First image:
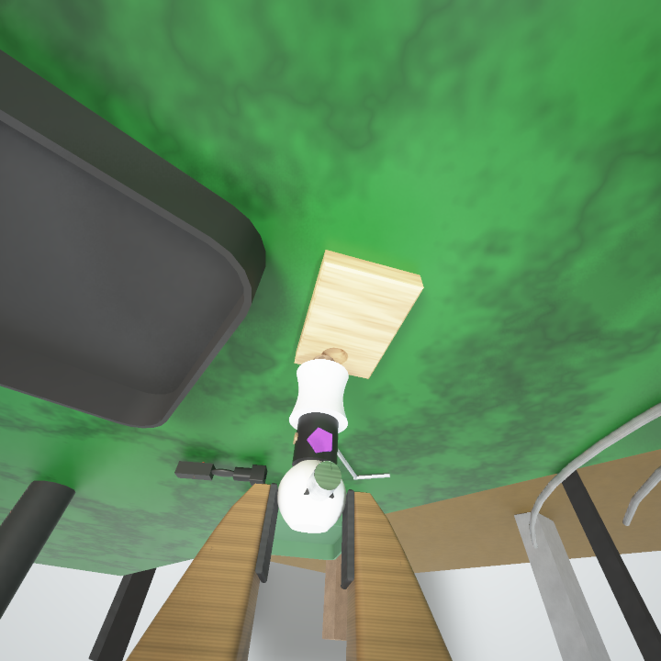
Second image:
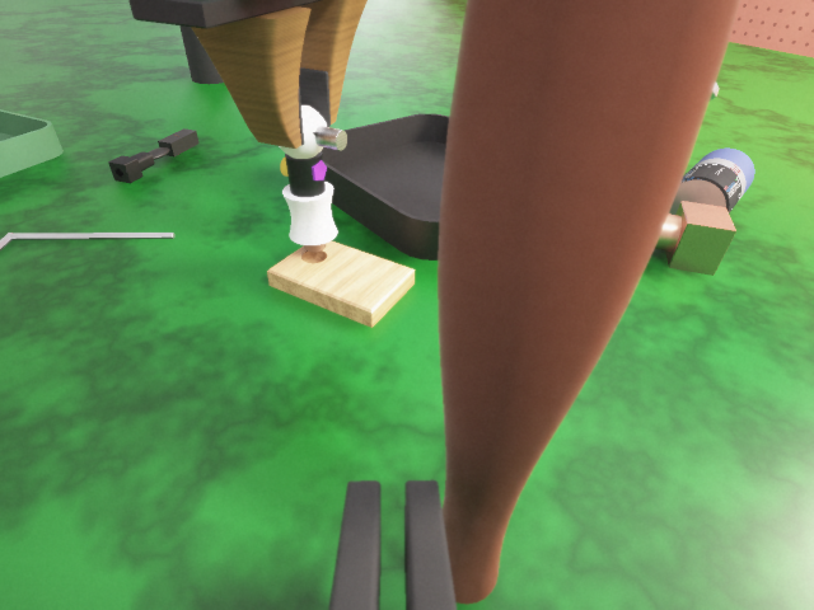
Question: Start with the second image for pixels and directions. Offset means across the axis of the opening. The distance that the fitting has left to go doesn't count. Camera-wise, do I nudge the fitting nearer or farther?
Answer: nearer

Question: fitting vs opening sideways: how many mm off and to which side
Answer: 0.9 mm, right

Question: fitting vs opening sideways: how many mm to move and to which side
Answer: 0.9 mm, left
